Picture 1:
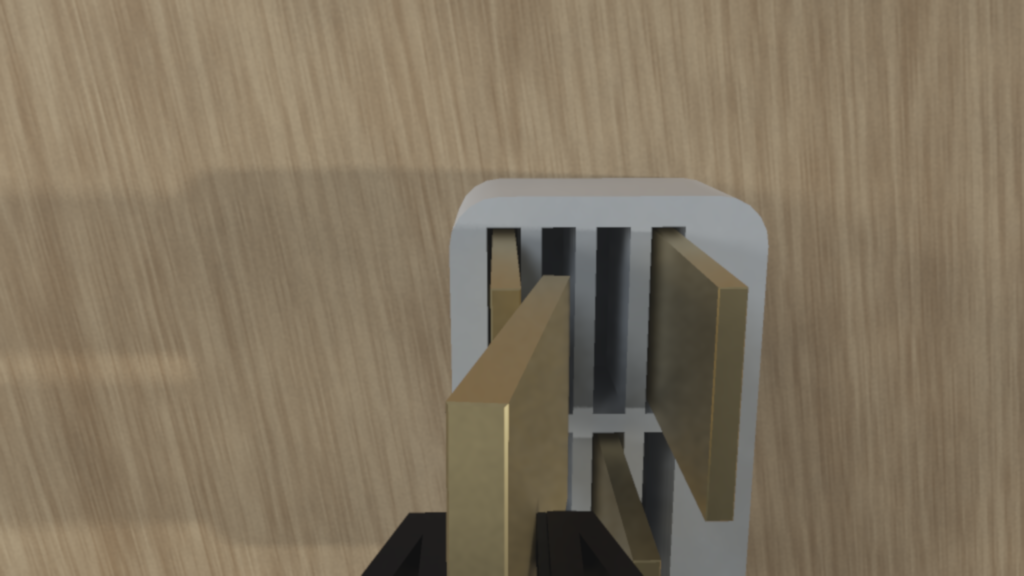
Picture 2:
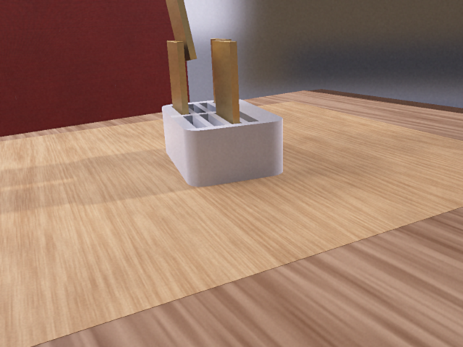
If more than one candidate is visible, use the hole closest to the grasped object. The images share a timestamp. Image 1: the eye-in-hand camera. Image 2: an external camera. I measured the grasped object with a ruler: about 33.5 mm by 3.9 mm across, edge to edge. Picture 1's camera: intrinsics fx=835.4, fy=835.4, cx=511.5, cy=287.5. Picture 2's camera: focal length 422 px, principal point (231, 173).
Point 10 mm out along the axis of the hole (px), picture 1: (561, 339)
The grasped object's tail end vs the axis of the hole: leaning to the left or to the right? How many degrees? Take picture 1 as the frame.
6 degrees left
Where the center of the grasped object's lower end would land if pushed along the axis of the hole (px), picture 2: (191, 108)
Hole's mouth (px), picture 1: (557, 323)
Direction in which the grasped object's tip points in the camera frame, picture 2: [0.21, 0.94, 0.27]
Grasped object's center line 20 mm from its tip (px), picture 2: (180, 28)
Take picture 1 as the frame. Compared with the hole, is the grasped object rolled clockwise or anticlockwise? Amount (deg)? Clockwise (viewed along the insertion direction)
0 degrees
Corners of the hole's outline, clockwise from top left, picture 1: (541, 227), (576, 227), (573, 414), (540, 414)
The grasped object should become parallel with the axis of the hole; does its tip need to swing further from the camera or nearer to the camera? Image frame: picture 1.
Nearer
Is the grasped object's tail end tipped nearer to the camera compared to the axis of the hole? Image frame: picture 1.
Yes
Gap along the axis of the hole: 30.7 mm
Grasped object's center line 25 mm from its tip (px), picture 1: (540, 438)
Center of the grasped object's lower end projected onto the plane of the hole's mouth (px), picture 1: (544, 330)
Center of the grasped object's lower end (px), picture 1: (555, 387)
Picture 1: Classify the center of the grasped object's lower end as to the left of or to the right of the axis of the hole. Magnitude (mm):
2.7 mm left
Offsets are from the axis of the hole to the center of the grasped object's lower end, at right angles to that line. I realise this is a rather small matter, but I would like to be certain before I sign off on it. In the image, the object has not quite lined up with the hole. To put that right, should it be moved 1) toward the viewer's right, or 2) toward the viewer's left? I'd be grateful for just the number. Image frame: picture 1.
1
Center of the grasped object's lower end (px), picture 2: (188, 60)
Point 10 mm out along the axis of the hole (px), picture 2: (193, 93)
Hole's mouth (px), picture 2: (195, 108)
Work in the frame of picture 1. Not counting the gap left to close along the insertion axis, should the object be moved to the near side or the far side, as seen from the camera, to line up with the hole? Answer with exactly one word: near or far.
near
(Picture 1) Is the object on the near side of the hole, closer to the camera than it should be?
No
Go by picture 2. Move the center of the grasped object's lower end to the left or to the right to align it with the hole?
Right
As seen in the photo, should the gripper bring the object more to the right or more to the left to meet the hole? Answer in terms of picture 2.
It should bring it more to the right.
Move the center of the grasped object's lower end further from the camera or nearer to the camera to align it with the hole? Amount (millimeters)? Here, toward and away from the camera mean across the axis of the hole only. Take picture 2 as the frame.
1.8 mm further
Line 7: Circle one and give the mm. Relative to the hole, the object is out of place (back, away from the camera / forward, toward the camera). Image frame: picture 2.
Forward, toward the camera, 1.8 mm
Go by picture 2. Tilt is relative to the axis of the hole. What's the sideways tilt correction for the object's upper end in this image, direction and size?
Right, 9°
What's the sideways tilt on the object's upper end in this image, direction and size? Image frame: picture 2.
Left, 9°
